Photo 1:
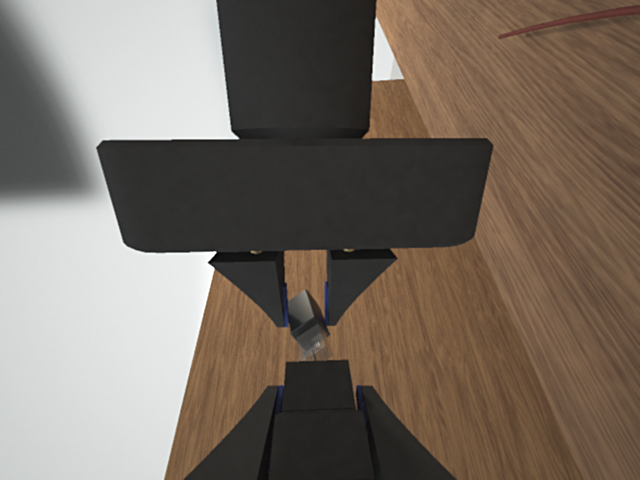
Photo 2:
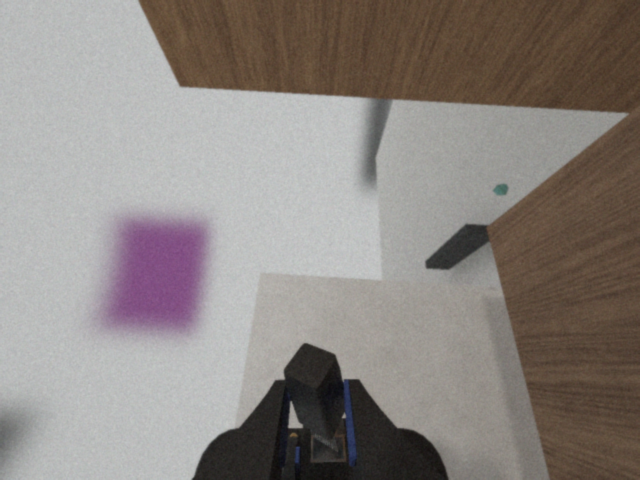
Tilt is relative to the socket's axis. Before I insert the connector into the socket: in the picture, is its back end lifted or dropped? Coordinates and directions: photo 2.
Lifted
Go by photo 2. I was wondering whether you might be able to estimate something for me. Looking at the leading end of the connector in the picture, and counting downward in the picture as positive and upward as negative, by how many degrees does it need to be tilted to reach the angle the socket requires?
-10°
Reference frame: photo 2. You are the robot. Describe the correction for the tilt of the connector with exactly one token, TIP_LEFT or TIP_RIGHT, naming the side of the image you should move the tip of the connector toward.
TIP_LEFT
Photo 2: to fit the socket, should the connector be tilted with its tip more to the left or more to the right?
left
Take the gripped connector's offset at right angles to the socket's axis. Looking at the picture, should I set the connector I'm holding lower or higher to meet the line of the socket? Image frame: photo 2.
lower
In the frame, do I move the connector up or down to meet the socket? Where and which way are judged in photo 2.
down
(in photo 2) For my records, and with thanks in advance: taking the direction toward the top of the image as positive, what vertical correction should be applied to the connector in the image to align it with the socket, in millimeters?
-1.4 mm
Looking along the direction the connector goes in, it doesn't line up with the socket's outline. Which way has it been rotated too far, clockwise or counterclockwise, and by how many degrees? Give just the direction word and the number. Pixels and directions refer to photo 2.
clockwise 31
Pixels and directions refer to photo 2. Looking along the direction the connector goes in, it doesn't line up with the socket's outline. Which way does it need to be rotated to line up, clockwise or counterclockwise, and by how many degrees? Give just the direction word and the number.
counterclockwise 31
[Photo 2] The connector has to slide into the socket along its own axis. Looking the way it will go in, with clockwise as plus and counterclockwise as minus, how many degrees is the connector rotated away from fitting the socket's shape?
+31°
